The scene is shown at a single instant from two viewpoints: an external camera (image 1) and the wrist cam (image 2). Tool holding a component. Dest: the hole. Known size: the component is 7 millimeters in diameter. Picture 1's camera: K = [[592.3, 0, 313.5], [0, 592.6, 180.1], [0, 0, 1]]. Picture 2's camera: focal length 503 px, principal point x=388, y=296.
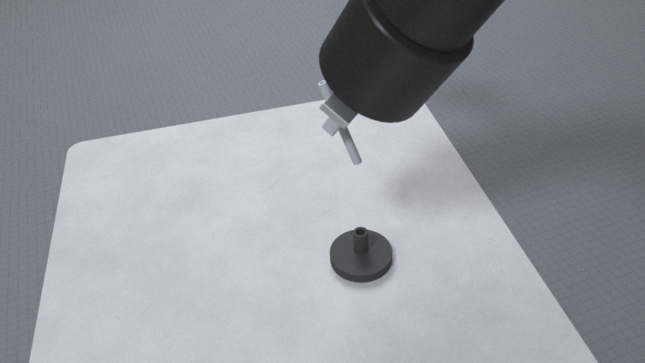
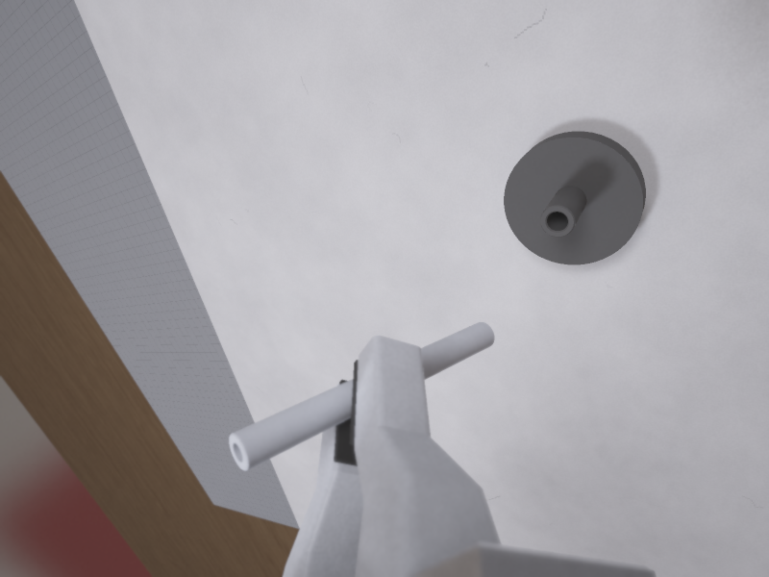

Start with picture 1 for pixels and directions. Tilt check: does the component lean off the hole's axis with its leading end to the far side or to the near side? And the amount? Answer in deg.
8° to the near side
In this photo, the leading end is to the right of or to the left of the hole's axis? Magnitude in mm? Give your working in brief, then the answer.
Leading end at x=357, y=162, hole at x=360, y=231
Gap along the axis ≈ 75.1 mm
Pushed straight in, it lands at x=359, y=232
Its miss has a component of 1.4 px left
Scale that way ≈ 1.2 px/mm
Offset = 1.4 / 1.2 = 1.2 mm
=> 1.2 mm left
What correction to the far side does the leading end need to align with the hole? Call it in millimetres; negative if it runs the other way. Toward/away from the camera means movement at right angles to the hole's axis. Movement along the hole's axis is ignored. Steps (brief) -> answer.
Picture 1: leading end at x=357, y=162, hole at x=360, y=231
Picture 2: leading end at x=483, y=334, hole at x=557, y=221
Let g be the gap along the axis, d the offset away from picture 1's camera, and s the offset to the right in picture 1
s ≈ -1.2 mm
In picture 1 it looks 51.9 mm out along the axis: 0.7 g + 0.71 d = 51.9
In picture 2 it looks 33.7 mm out along the axis: 0.43 g - 0.86 d - 0.27 s = 33.7
Solving: g = 75.3 mm, d = -1.2 mm
=> 1.2
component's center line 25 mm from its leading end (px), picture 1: x=345, y=135
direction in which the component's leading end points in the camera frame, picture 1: [0.39, 0.79, 0.47]
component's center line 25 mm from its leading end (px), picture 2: x=416, y=367
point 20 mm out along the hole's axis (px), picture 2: x=543, y=244
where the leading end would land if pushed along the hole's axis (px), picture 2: x=553, y=224
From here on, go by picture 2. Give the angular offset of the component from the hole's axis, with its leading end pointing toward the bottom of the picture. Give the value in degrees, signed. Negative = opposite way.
8
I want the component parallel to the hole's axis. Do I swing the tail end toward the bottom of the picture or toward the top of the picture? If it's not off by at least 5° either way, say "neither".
down
